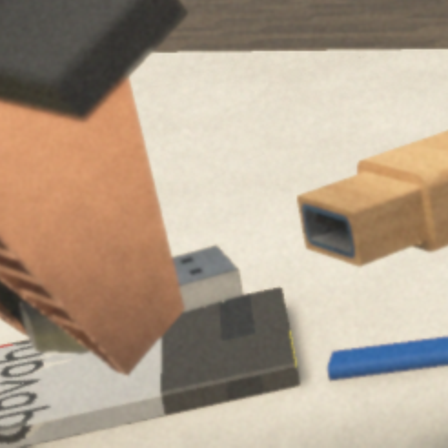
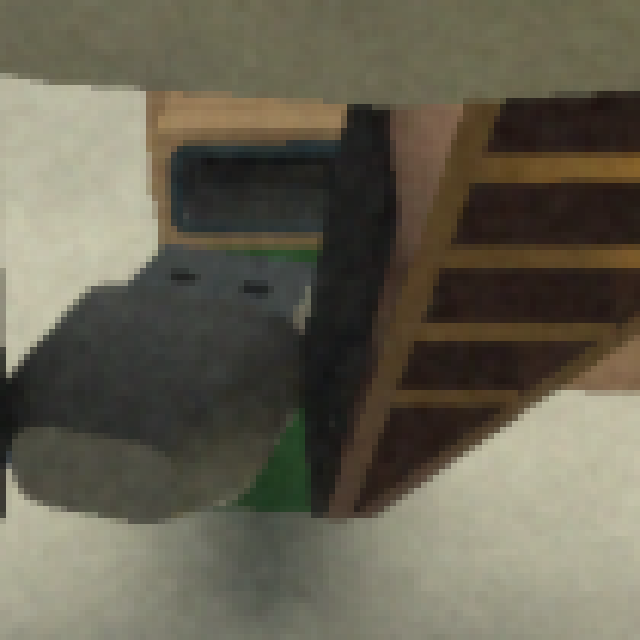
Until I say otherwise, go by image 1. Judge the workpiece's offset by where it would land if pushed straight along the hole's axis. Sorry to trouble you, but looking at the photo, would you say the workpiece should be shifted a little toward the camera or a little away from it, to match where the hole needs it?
toward
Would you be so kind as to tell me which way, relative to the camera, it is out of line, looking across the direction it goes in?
Away from the camera
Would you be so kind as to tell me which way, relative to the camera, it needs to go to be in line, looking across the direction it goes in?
Toward the camera
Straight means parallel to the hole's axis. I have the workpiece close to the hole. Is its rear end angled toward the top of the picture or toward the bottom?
Top
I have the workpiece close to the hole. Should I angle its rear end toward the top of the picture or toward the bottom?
Bottom
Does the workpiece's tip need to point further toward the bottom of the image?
No
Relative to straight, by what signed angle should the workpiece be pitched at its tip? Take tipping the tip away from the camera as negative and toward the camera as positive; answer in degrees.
-12.8°
